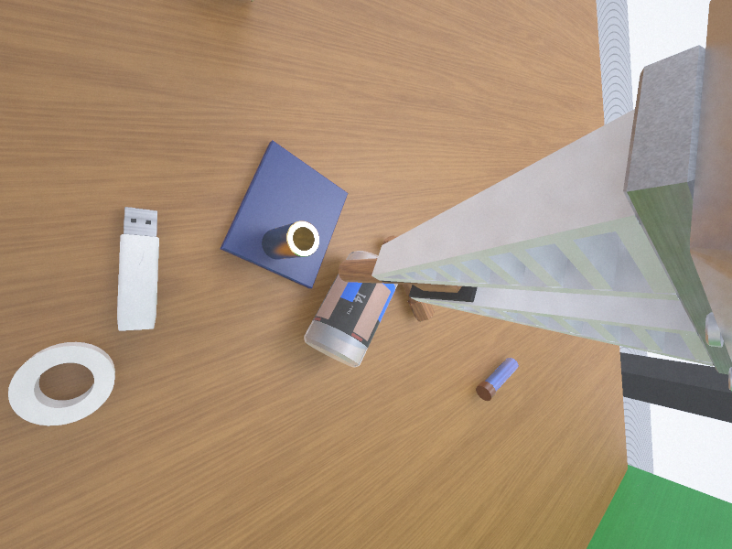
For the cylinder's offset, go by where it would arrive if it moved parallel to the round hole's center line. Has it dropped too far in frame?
Yes
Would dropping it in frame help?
No
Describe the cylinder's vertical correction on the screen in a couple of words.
Move it up
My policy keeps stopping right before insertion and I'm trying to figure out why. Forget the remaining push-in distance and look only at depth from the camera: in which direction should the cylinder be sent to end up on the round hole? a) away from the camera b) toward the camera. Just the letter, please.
b
